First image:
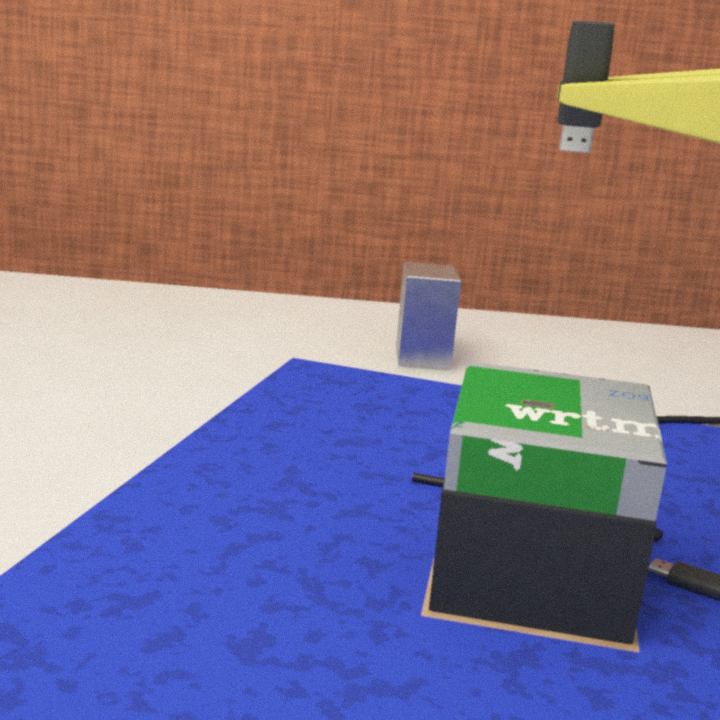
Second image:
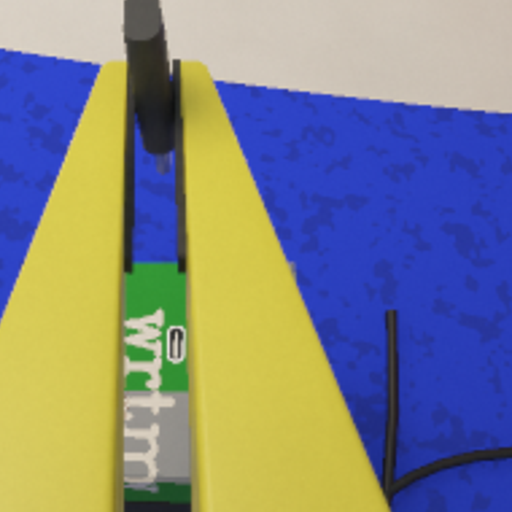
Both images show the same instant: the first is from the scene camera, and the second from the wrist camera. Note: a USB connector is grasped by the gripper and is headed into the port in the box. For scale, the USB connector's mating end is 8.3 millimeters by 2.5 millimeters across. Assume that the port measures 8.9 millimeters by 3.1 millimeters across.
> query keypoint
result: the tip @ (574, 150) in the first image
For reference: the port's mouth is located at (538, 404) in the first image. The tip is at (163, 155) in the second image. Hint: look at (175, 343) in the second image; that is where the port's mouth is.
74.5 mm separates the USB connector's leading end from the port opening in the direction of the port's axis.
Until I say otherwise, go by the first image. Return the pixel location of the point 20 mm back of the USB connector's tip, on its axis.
(586, 74)
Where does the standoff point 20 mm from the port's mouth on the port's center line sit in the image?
(547, 340)
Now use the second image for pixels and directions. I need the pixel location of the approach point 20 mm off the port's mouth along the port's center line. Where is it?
(175, 305)
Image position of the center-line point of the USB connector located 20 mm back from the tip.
(151, 75)
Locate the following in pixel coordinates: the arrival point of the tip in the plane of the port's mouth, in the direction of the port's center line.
(169, 343)
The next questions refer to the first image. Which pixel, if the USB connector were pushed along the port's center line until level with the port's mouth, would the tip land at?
(537, 406)
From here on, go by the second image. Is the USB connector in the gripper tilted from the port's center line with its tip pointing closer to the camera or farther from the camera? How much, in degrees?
0°
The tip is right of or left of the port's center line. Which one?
left
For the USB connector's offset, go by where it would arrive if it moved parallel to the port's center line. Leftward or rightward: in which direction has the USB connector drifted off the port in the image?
Leftward
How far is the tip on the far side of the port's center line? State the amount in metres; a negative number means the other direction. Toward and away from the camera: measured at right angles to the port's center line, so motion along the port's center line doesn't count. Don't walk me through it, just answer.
0.0002
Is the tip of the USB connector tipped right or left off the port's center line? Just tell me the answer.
right
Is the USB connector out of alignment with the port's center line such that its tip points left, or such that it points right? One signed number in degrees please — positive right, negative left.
5
